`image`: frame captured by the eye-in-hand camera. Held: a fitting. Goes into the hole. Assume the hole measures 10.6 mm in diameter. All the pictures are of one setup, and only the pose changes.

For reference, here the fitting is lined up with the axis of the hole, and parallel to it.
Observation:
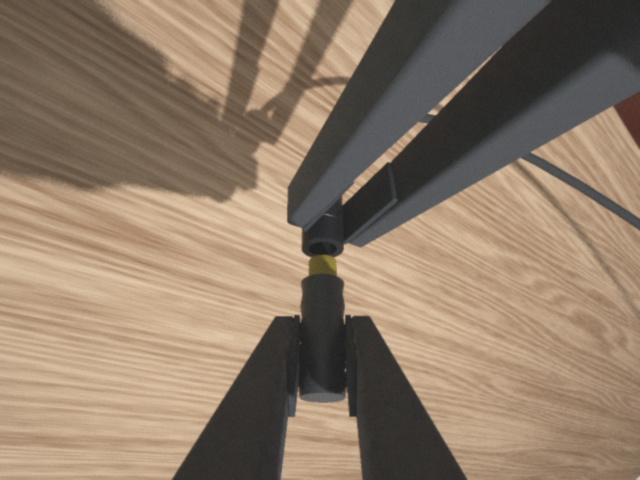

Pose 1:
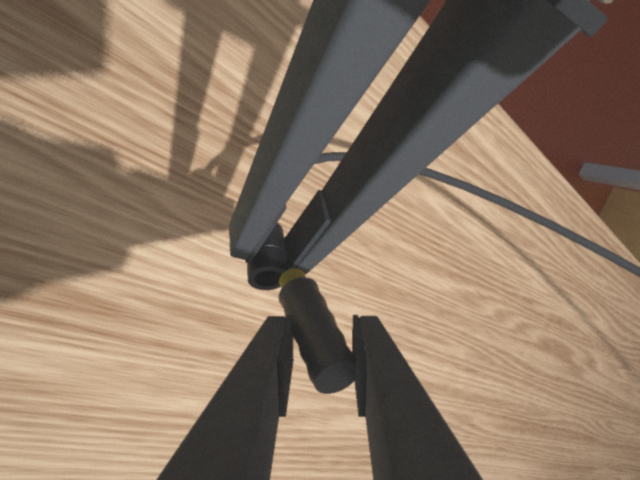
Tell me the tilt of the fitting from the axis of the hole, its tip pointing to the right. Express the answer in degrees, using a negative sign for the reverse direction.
-11
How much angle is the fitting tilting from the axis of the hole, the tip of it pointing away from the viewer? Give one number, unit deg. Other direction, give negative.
13
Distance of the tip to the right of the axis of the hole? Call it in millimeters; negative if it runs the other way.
9
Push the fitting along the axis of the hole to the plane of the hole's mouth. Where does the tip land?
(291, 275)
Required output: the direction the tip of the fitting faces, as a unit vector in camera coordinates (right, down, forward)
[-0.33, -0.56, 0.76]

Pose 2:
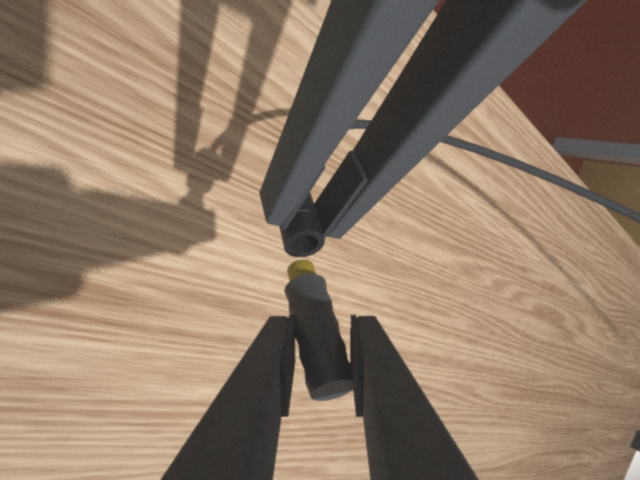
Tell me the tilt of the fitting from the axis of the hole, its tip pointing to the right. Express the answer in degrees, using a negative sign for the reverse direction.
-1
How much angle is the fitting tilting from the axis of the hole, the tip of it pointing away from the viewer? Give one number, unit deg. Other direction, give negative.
1
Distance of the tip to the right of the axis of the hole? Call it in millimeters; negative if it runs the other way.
-4
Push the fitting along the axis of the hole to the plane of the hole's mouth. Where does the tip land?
(296, 252)
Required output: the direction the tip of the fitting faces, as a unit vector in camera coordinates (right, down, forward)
[-0.24, -0.74, 0.63]

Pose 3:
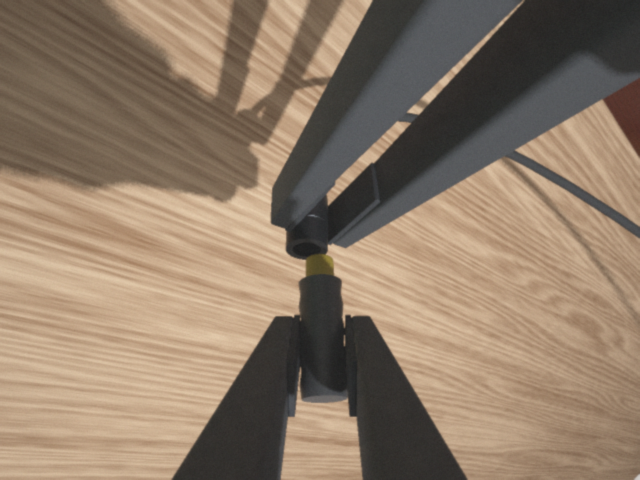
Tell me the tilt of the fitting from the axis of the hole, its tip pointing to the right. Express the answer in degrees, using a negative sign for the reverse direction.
-2
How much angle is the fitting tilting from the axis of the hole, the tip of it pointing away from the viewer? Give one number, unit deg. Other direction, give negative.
-3
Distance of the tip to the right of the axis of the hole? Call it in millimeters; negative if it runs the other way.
5
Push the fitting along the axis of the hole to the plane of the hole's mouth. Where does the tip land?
(319, 248)
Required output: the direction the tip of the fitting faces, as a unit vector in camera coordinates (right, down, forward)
[-0.03, -0.88, 0.48]

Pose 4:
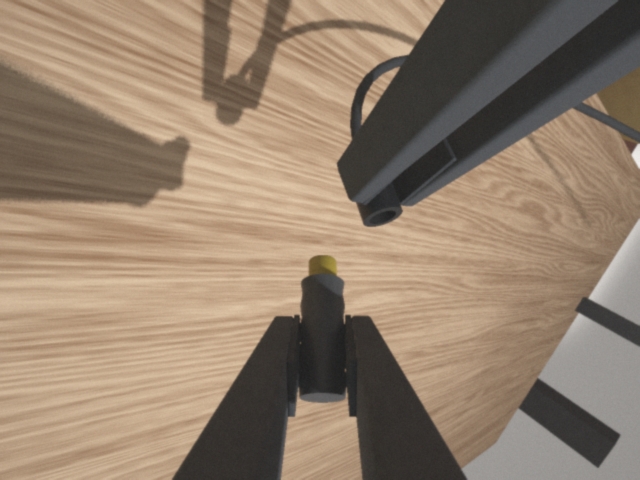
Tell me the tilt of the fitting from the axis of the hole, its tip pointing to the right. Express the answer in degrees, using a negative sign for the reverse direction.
13
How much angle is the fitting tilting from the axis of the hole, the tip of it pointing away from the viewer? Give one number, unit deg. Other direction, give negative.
12
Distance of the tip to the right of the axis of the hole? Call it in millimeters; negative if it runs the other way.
-26
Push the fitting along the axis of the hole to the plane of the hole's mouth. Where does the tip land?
(314, 234)
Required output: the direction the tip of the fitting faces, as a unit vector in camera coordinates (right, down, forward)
[0.00, -0.85, 0.52]

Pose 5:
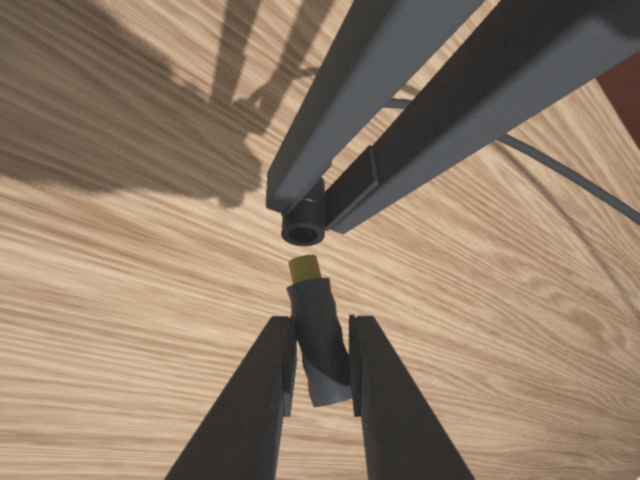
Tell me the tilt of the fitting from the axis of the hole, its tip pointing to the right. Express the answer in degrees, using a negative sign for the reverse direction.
-14
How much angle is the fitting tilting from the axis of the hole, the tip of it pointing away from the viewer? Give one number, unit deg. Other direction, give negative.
-15
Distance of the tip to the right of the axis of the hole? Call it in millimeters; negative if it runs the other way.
0
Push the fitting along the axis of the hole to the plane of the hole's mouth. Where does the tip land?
(303, 235)
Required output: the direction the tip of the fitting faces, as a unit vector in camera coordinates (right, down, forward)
[-0.23, -0.94, 0.26]

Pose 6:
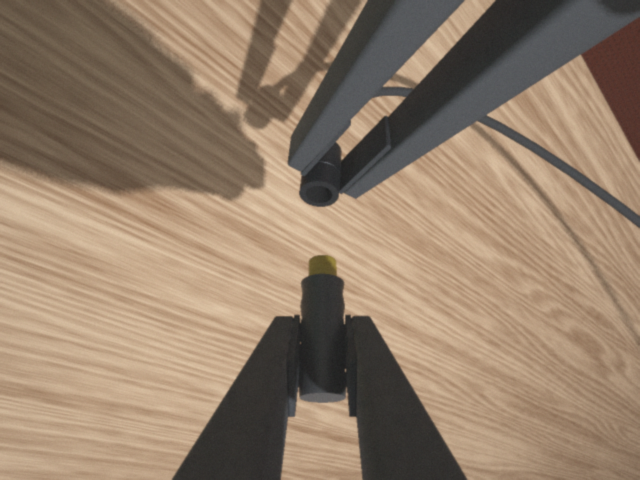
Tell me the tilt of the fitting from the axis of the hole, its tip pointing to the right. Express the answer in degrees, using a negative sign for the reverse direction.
-4
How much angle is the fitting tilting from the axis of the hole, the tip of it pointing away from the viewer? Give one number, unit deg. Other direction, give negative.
-2
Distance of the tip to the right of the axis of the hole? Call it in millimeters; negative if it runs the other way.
4
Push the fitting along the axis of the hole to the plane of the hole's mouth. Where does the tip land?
(327, 200)
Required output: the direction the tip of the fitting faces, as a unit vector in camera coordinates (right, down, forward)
[0.00, -0.85, 0.52]

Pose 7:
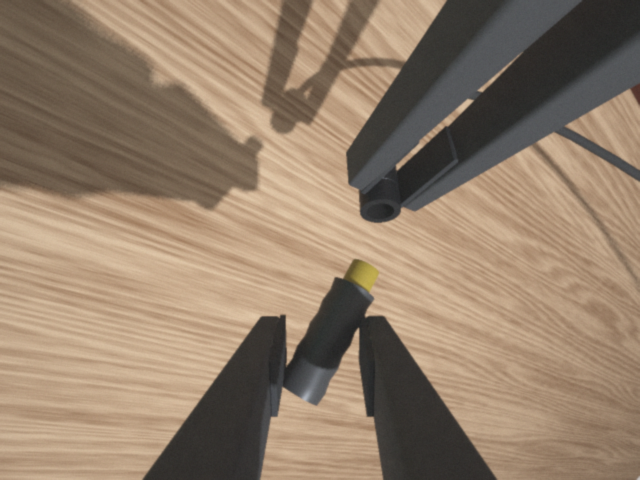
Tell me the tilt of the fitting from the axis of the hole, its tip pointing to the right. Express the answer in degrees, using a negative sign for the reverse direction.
31
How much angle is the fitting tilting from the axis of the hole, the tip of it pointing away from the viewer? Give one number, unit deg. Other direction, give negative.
-11
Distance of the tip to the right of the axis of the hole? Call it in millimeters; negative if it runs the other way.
-6
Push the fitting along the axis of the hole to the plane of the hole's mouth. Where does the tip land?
(362, 205)
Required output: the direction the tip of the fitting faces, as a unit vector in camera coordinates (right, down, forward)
[0.48, -0.84, 0.23]
